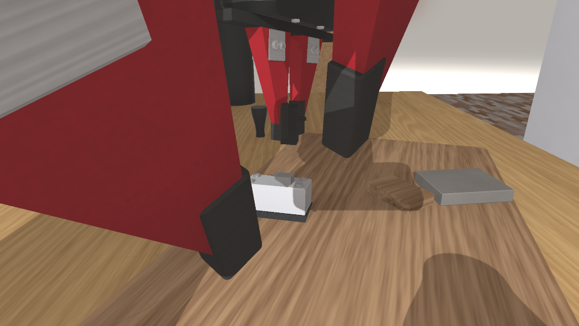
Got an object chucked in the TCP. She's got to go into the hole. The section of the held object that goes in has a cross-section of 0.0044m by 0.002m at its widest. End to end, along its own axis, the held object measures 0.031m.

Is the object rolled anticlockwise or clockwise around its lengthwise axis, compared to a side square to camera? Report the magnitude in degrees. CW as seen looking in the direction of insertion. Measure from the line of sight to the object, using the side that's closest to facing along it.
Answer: Unclear from this view: probably between 31° clockwise and 44° anticlockwise. A closer look or another angle would help.

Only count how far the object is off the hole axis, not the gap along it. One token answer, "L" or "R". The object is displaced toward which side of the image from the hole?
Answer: R

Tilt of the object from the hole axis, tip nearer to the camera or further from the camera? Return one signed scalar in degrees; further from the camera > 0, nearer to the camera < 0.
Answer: 8

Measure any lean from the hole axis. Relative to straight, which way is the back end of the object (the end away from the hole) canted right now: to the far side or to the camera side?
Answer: Camera side

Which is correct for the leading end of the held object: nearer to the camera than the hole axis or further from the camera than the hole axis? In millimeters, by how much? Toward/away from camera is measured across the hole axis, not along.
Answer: Hard to tell from this view: probably between 1.0 mm nearer and 9.0 mm further. A closer look or another angle would help.

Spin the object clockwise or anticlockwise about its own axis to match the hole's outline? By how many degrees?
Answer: Unclear from this view: probably between 49° clockwise and 25° anticlockwise. A closer look or another angle would help.

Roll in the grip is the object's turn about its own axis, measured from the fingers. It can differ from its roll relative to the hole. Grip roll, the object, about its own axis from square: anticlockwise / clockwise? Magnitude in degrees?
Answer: Hard to tell from this view: somewhere between 6° clockwise and 69° anticlockwise. A closer look or another angle would help.

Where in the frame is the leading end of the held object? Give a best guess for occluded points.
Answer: (289,149)

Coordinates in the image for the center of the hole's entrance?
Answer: (283,174)

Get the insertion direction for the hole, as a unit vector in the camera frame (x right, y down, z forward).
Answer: [-0.01, 0.97, 0.26]

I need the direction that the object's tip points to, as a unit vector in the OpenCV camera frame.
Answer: [0.00, 0.92, 0.40]

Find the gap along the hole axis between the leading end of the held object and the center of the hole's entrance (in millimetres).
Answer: 17.7 mm

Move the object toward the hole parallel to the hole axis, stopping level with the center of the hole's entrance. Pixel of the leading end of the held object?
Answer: (289,173)

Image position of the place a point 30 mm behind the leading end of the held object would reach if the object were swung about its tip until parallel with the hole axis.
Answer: (290,106)
